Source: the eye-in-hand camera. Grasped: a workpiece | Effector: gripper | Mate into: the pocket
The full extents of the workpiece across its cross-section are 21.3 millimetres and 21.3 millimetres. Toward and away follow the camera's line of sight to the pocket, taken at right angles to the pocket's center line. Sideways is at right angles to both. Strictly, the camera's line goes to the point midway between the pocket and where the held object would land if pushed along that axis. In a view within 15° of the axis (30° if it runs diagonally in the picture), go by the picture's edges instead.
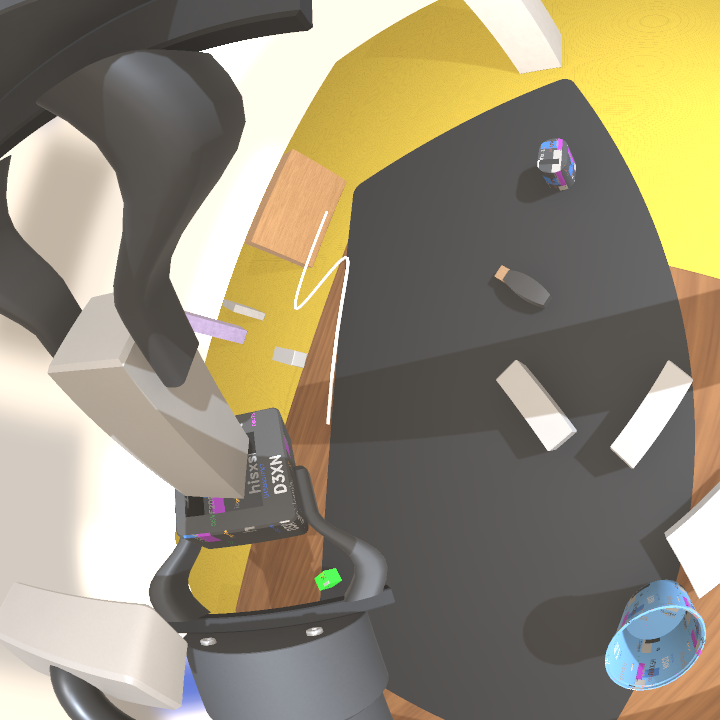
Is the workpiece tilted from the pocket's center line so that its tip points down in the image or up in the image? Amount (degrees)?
up, 0.2°

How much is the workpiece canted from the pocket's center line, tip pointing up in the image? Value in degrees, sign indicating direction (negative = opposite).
0.2

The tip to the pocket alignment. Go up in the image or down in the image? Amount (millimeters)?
down, 0.9 mm

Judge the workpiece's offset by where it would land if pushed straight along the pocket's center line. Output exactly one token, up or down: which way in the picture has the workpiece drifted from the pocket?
up

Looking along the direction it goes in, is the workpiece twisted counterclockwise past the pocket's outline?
No.

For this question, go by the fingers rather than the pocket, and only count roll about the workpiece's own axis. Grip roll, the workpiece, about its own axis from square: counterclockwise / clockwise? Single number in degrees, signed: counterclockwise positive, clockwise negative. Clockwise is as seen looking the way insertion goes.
3.1

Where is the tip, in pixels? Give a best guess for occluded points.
(217, 468)

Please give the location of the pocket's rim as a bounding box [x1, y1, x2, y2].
[184, 431, 263, 517]

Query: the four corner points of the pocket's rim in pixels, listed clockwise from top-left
(184, 444), (253, 431), (263, 505), (185, 517)

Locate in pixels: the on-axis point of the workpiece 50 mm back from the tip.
(138, 376)

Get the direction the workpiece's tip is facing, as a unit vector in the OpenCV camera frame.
[0.01, 0.65, 0.76]

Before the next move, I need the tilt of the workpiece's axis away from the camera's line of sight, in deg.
31.9°

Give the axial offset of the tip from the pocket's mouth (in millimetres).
2.3 mm

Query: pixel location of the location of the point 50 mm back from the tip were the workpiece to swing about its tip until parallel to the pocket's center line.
(138, 375)

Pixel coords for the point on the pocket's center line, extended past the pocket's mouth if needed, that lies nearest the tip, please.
(217, 471)

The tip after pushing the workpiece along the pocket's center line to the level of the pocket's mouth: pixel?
(220, 471)
